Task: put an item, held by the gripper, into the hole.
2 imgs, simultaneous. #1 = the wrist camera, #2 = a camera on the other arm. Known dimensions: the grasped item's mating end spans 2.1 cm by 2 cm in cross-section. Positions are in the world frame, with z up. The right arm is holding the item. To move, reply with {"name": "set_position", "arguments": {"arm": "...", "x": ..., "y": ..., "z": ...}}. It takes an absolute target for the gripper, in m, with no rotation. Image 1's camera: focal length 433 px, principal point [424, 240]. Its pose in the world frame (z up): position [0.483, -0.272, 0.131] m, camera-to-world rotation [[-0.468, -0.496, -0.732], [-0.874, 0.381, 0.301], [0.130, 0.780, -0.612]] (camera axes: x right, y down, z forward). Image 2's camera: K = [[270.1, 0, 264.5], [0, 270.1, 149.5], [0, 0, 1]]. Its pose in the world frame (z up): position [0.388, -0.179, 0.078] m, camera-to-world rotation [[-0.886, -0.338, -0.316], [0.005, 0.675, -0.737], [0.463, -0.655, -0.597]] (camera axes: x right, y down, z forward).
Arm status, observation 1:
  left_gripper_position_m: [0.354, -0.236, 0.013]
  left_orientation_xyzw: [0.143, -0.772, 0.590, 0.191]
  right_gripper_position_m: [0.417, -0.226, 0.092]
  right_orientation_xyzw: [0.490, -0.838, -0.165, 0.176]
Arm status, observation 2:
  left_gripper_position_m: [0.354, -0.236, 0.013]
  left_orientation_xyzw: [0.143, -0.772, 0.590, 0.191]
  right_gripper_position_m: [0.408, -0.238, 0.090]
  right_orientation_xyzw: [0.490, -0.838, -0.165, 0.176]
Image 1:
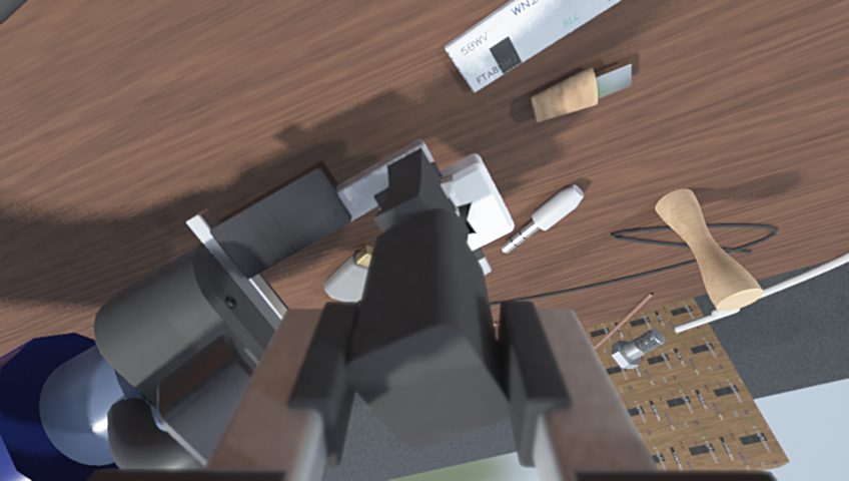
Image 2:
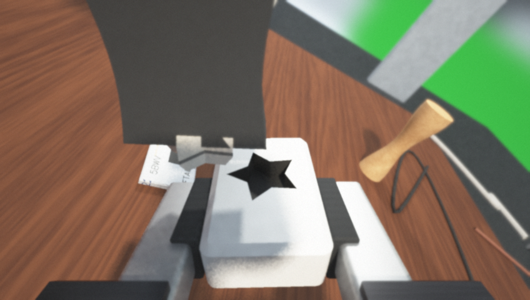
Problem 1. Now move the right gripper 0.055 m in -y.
{"name": "set_position", "arguments": {"arm": "right", "x": 0.408, "y": -0.293, "z": 0.090}}
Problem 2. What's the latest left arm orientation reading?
[0.143, -0.772, 0.590, 0.191]
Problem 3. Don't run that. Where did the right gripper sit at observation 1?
[0.417, -0.226, 0.092]
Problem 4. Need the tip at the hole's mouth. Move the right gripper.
{"name": "set_position", "arguments": {"arm": "right", "x": 0.389, "y": -0.237, "z": 0.091}}
